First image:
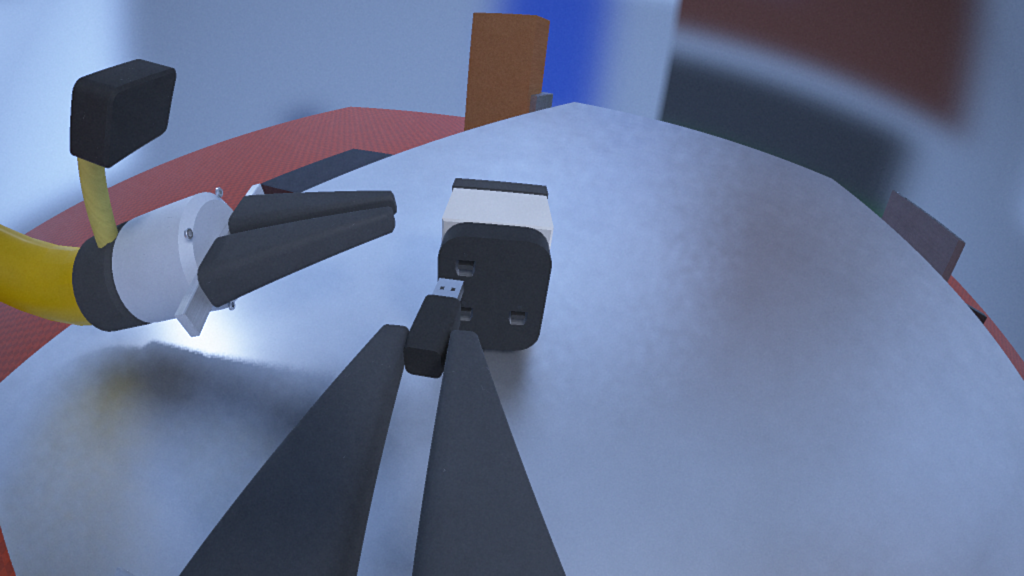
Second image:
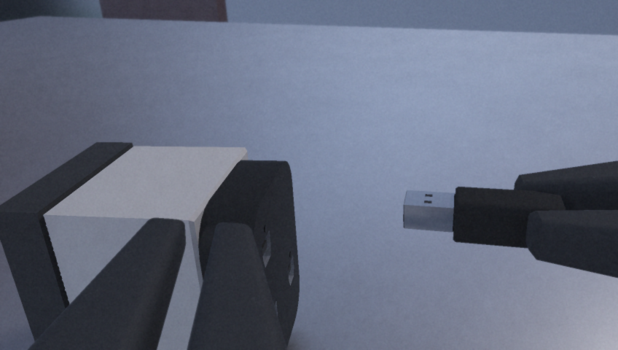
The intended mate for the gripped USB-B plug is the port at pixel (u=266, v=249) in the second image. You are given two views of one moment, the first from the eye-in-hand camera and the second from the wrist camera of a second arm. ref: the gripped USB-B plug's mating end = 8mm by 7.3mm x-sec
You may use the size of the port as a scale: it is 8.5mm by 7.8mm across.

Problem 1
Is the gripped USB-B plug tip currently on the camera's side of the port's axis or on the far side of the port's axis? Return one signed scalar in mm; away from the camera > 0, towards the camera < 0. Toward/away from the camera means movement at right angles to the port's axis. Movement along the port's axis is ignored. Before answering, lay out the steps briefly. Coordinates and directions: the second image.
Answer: The second image: tip at (404, 210), port at (266, 249)
The first image: tip at (451, 288), port at (465, 268)
Let g be the gap along the axis, d the offset away from the second image's camera, and s the offset downward in the second image
s ≈ -11.7 mm
In the second image it looks 33.8 mm out along the axis: 0.97 g + 0.25 d + 0.01 s = 33.8
In the first image it looks -3.2 mm across the axis (right is positive): 0.92 d - 0.4 s = -3.2
Solving: g = 37.2 mm, d = -8.6 mm
Answer: -8.6
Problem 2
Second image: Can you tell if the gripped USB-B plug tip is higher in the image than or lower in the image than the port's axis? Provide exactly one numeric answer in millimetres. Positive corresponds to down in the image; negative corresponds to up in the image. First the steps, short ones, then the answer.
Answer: Tip at (404, 210), port at (266, 249)
Gap along the axis ≈ 37.3 mm
Pushed straight in, it lands at (260, 205)
Its miss has a component of 43.7 px up in the image
Scale that way ≈ 3.73 px/mm
Offset = 43.7 / 3.73 = 11.7 mm
Answer: -11.7
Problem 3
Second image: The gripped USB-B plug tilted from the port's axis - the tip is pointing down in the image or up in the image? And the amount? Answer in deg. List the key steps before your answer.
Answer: Tip at (404, 210)
20 mm back along its center line: (488, 216)
If it were straight, that would be at (488, 212)
The difference has a component of 3.7 px down in the image
At about 4.14 px/mm, that's 3.7 / 4.14 = 0.9 mm
Its back end leans asin(0.9 / 20) = 3° that way, so its tip points up in the image
Answer: Up, 3°
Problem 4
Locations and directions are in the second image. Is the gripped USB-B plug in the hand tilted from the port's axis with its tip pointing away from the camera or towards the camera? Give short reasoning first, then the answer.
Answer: Tip at (404, 210)
20 mm back along its center line: (488, 216)
If it were straight, that would be at (488, 212)
The difference has a component of 1.2 px towards the camera
At about 0.7 px/mm, that's 1.2 / 0.7 = 1.7 mm
Its back end leans asin(1.7 / 20) = 5° that way, so its tip points away from the camera
Answer: Away
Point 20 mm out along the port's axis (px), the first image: (460, 295)
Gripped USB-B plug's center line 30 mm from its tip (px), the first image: (427, 348)
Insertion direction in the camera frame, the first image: [0.00, -0.55, 0.83]
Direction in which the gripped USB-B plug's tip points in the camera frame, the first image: [0.09, -0.54, 0.84]
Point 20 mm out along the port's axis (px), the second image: (338, 253)
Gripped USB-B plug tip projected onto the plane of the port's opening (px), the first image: (463, 237)
